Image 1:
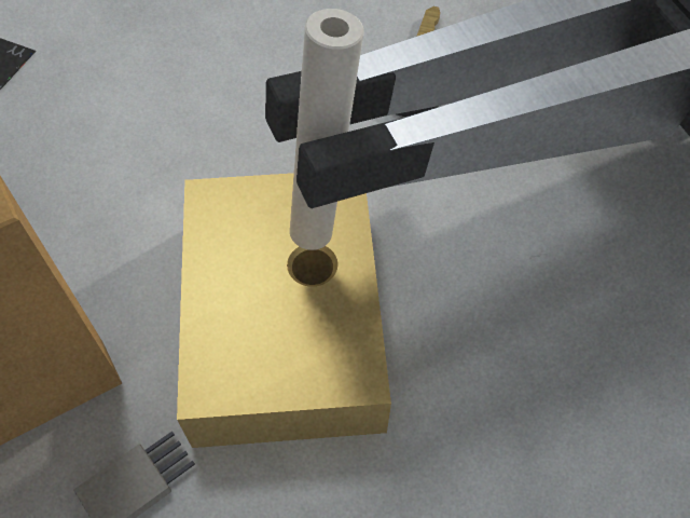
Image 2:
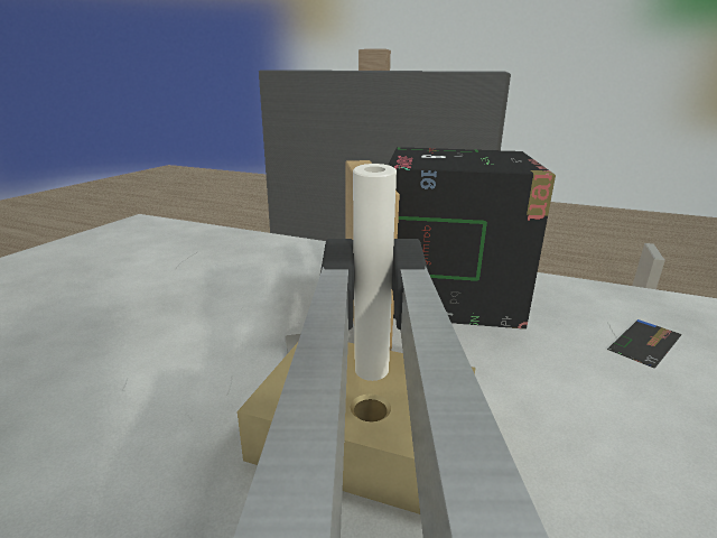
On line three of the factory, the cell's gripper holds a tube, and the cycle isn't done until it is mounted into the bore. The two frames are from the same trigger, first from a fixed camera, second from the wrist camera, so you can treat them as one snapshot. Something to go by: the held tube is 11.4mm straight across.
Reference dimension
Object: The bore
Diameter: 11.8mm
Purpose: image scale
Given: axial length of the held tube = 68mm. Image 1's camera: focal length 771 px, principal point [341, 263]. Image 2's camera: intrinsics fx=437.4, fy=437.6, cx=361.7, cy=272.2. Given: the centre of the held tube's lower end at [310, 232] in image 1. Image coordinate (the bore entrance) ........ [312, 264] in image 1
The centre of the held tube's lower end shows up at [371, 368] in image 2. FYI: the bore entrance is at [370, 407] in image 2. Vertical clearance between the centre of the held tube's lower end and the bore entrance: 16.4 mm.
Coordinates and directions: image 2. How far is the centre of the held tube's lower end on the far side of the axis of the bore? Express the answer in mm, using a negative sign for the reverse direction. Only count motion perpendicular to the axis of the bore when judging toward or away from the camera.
-0.2
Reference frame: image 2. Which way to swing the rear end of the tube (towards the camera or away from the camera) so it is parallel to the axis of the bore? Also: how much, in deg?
away, 6°
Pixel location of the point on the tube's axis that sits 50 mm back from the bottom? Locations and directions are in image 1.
[326, 95]
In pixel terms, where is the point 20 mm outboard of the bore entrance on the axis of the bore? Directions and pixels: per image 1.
[309, 224]
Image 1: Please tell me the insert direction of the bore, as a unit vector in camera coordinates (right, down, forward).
[0.00, 0.52, 0.86]
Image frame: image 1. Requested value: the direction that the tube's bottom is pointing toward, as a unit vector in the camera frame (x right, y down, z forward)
[-0.10, 0.54, 0.84]
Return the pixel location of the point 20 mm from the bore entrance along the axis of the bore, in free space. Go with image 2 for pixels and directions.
[372, 359]
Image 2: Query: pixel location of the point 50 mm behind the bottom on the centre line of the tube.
[373, 232]
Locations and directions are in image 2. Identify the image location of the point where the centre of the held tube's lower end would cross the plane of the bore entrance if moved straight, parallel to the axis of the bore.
[370, 407]
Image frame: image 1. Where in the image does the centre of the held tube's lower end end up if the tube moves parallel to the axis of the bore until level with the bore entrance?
[313, 264]
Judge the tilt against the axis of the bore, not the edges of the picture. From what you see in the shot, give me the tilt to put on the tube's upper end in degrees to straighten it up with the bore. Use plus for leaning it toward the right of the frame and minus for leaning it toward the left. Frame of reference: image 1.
-6°
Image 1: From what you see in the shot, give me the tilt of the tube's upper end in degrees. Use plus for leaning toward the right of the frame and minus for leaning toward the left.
6°
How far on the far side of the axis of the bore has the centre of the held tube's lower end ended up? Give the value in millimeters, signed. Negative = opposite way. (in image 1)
0.1
